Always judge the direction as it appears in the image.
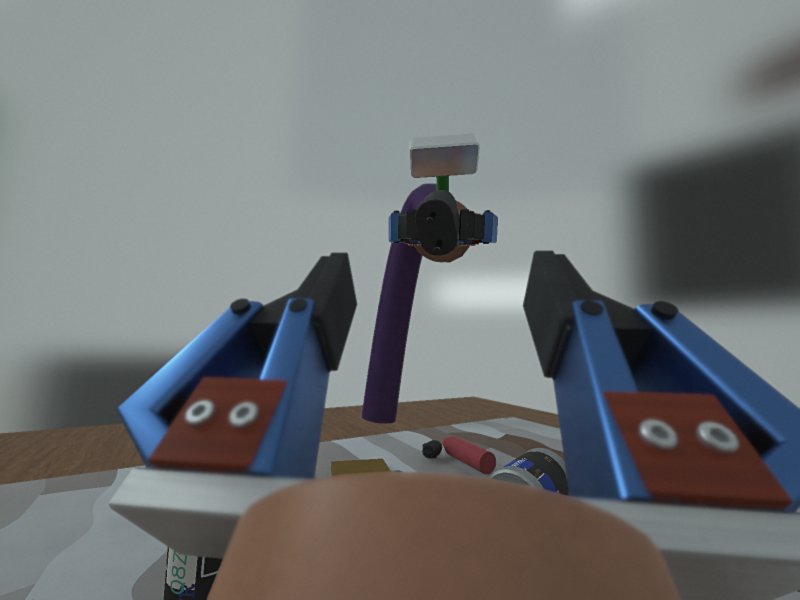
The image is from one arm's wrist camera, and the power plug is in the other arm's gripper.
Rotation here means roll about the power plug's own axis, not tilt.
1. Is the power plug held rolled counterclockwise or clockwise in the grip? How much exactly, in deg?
counterclockwise, 14 deg
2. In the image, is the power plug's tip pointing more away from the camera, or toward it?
toward
